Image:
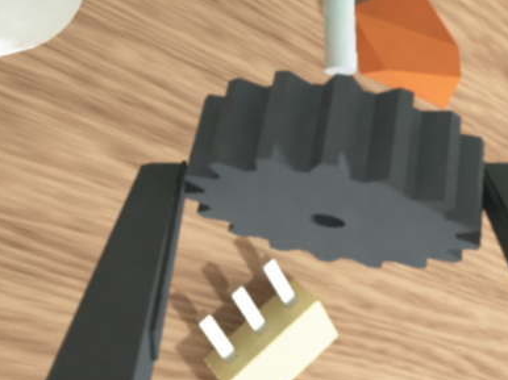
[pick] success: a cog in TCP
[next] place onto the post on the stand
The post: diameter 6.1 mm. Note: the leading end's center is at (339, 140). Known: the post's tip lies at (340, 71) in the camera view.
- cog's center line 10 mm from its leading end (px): (331, 193)
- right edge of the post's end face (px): (356, 70)
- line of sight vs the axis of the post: 75.5°
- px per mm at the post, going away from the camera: 1.3
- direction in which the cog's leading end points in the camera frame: [0.19, -0.83, 0.52]
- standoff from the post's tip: 14.1 mm
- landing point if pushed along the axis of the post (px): (337, 65)
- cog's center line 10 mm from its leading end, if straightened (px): (341, 196)
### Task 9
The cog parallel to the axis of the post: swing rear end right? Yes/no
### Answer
yes
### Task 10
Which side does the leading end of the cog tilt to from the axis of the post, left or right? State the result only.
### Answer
right
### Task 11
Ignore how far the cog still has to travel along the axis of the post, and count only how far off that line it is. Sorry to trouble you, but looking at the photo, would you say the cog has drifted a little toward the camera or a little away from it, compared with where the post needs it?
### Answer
toward
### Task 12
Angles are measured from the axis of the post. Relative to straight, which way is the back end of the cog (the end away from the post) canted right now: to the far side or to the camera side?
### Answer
Camera side
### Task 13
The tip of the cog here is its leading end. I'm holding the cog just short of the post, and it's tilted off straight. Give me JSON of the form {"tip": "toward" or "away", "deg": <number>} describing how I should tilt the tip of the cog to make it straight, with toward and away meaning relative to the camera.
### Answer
{"tip": "toward", "deg": 14.1}
